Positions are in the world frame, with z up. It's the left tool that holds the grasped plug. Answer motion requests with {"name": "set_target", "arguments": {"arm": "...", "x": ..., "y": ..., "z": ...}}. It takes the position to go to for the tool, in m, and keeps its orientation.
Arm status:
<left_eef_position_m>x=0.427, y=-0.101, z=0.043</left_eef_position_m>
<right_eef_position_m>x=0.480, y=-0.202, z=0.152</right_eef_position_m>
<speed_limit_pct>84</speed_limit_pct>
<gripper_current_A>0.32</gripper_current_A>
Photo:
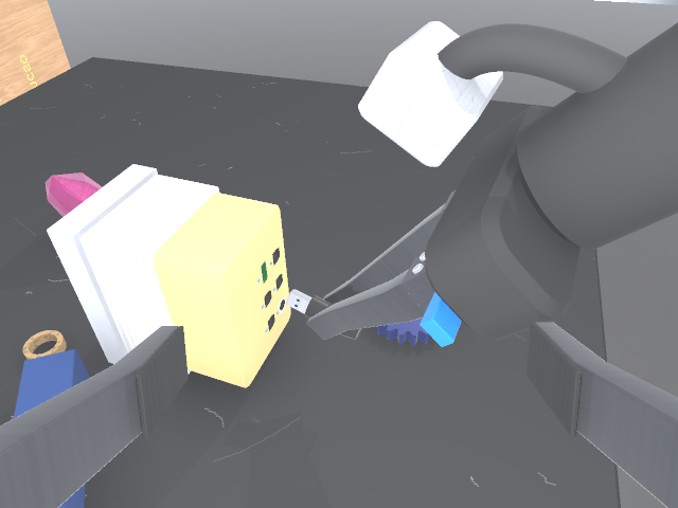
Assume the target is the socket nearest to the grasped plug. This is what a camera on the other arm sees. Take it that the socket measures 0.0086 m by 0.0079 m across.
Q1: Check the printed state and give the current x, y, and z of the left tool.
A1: x=0.427, y=-0.101, z=0.043
